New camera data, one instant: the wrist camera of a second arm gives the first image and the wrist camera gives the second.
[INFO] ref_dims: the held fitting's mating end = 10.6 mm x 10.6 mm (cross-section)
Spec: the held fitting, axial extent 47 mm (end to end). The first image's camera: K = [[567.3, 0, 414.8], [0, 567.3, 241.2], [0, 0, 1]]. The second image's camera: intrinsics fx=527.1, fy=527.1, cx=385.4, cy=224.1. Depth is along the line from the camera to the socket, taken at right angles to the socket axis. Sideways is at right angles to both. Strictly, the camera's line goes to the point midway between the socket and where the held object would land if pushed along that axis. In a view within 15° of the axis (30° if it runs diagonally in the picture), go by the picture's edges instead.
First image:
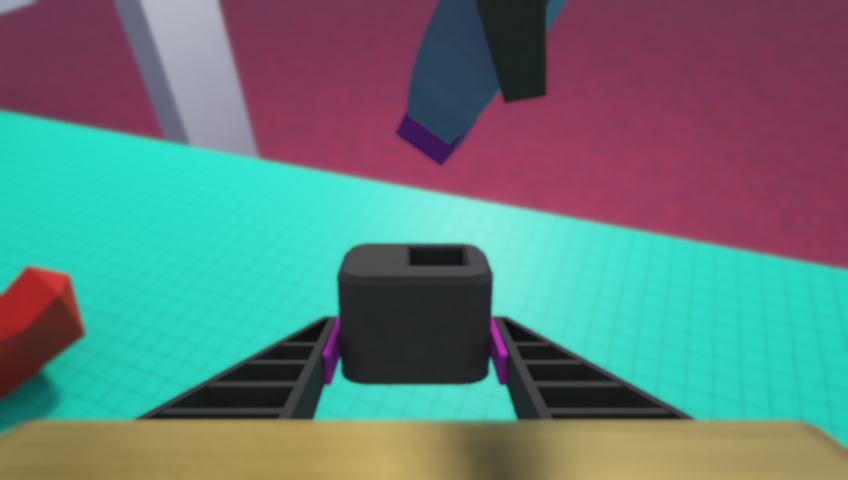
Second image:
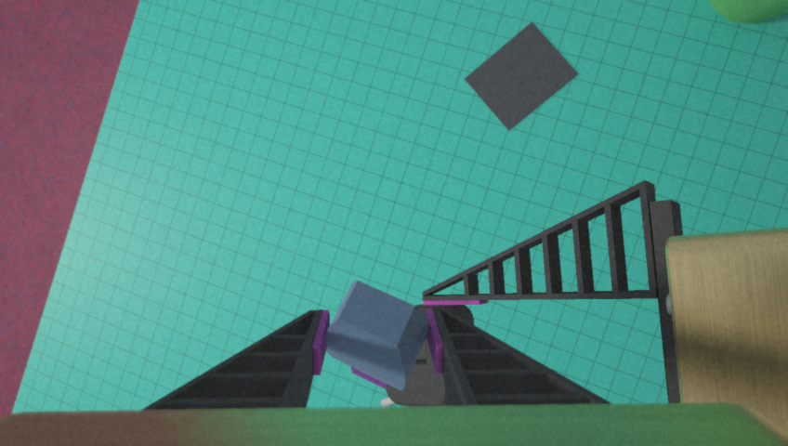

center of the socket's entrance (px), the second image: (408, 343)
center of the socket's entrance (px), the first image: (437, 255)
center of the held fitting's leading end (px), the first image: (429, 138)
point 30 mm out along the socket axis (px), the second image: (354, 359)
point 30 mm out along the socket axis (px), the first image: (439, 112)
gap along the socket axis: 26 mm
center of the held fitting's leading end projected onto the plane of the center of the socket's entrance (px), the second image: (421, 349)
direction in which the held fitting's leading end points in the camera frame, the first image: [-0.38, 0.58, 0.72]
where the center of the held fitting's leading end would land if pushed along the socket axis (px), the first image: (429, 263)
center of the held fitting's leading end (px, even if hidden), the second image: (377, 364)
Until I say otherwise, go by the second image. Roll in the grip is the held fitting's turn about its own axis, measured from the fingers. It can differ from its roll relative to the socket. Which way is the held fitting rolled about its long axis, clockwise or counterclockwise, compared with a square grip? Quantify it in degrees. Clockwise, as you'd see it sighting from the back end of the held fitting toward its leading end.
clockwise, 26°
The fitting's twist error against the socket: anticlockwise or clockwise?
The twist error is clockwise.
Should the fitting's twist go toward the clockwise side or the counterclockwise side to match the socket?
counterclockwise
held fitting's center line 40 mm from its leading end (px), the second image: (377, 322)
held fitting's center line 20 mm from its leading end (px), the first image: (477, 54)
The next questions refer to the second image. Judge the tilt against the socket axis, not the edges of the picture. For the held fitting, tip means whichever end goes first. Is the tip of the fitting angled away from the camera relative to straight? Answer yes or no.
yes
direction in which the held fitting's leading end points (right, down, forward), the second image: [-0.01, 0.46, 0.89]
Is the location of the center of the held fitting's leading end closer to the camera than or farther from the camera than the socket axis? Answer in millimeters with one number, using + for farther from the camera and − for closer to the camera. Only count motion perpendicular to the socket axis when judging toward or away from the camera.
-4
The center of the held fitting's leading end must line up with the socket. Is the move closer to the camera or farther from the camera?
farther
